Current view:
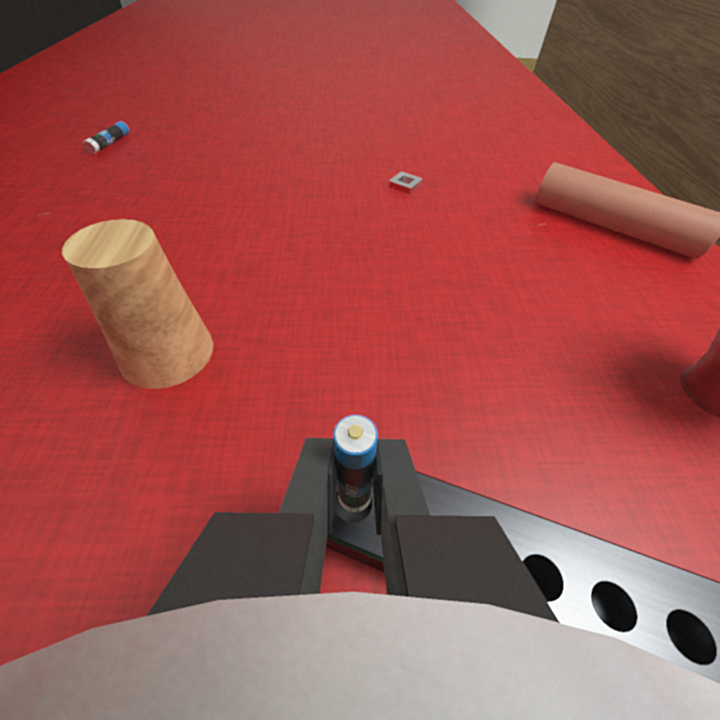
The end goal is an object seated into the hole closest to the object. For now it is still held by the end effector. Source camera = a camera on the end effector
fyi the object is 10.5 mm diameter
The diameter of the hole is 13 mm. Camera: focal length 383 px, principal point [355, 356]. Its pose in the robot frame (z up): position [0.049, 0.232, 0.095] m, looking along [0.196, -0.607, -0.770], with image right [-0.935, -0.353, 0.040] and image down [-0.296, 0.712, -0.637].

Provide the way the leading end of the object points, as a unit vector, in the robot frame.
[-0.02, -0.03, -1.00]
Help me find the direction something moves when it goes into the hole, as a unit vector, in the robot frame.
[0.00, 0.00, -1.00]
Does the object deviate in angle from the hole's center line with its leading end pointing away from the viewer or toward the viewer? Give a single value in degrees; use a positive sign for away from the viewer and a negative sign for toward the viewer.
1
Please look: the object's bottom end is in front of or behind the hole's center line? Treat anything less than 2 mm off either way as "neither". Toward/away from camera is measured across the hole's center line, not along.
neither
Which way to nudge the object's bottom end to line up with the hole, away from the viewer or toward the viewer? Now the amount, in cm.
0.03 cm toward
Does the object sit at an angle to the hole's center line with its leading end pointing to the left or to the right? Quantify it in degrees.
2 degrees right
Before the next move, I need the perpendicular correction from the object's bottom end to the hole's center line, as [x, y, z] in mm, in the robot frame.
[0.1, 0.3, 0.0]
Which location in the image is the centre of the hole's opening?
[353, 502]
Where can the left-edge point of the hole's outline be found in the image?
[334, 500]
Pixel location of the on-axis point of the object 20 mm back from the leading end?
[355, 472]
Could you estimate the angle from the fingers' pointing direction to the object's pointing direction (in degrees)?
48
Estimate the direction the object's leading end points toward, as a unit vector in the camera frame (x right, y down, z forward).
[-0.01, 0.62, 0.78]
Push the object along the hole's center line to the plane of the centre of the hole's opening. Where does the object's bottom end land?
[354, 501]
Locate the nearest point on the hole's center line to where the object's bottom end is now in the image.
[353, 496]
